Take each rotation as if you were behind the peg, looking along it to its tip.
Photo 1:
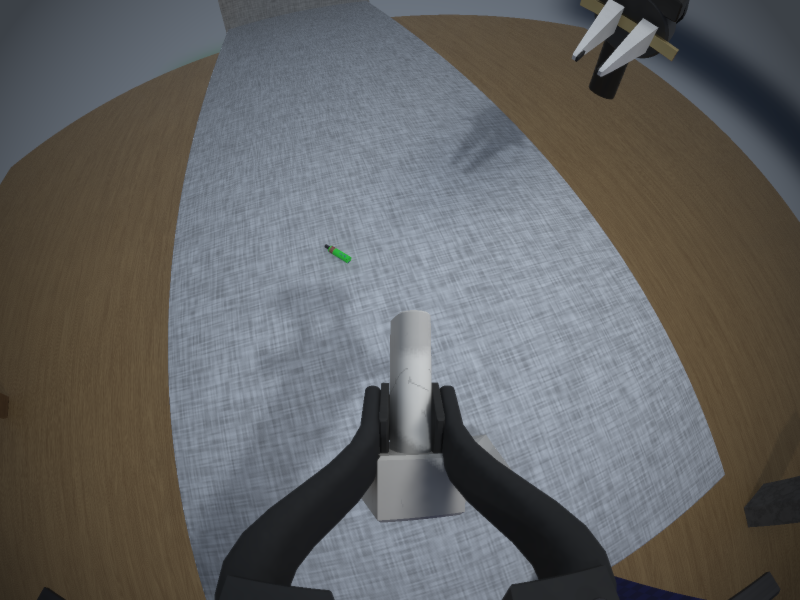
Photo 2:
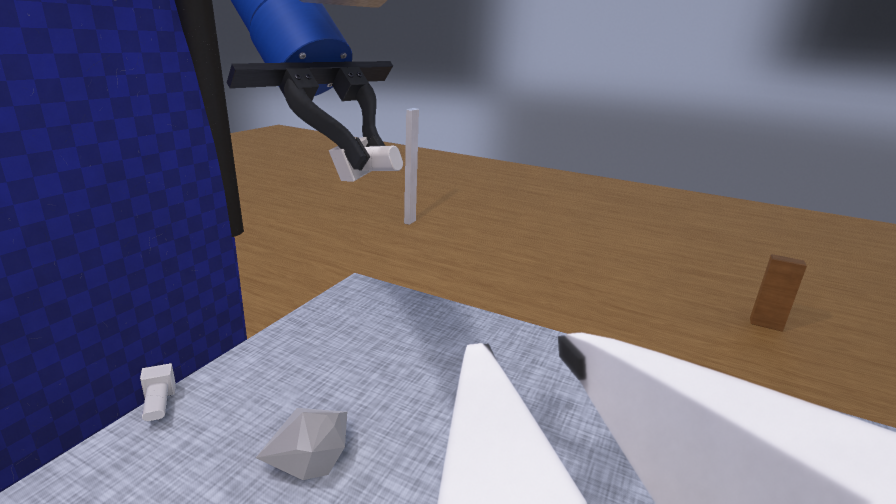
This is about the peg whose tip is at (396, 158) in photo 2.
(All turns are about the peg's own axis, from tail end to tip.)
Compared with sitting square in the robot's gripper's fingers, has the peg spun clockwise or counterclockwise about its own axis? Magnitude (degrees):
clockwise, 15°

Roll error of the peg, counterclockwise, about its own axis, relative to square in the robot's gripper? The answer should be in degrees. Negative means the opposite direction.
-15
